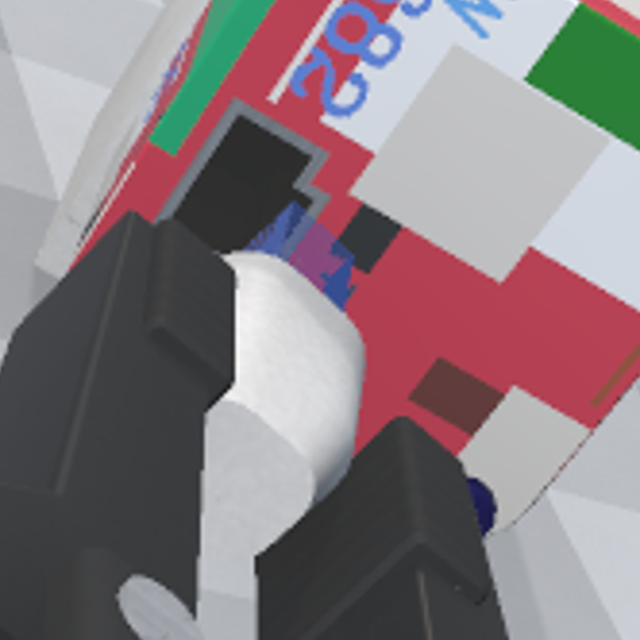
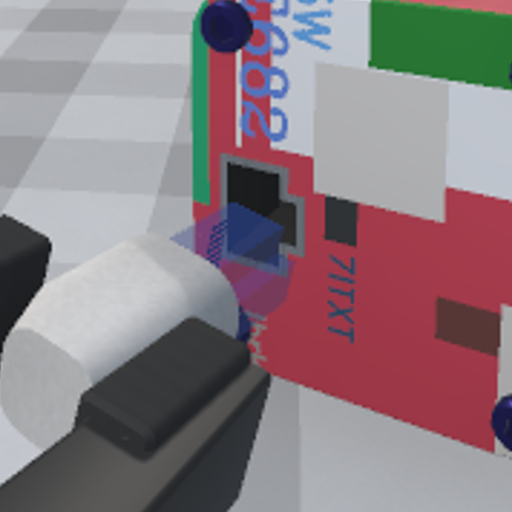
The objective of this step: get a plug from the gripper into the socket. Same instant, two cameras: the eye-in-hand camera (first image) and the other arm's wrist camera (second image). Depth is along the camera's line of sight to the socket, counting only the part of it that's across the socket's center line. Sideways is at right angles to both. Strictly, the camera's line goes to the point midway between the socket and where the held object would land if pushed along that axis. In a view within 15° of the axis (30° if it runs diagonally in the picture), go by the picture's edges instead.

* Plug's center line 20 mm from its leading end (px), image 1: (248, 379)
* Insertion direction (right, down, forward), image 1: [0.11, -0.47, 0.88]
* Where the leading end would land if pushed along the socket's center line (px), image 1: (286, 216)
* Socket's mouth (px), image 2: (253, 214)
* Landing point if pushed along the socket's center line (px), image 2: (287, 222)
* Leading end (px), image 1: (275, 273)

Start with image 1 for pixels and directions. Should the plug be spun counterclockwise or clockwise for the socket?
Counterclockwise

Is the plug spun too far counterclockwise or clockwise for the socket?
Clockwise
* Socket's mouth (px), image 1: (239, 190)

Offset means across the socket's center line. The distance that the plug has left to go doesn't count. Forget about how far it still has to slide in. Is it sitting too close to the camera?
No

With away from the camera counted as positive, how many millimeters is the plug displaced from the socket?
1 mm

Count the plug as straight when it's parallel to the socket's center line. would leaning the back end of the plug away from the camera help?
yes
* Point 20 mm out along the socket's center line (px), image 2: (170, 285)
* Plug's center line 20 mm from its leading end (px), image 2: (147, 326)
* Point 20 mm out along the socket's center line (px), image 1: (210, 302)

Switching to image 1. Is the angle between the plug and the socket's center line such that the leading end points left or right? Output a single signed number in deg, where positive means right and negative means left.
1
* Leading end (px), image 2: (248, 258)
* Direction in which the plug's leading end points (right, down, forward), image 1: [0.11, -0.39, 0.91]

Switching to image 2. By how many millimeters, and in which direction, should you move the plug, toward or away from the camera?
3 mm away from the camera

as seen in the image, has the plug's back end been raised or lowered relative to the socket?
it's been raised.

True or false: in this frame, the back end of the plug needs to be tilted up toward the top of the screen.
False
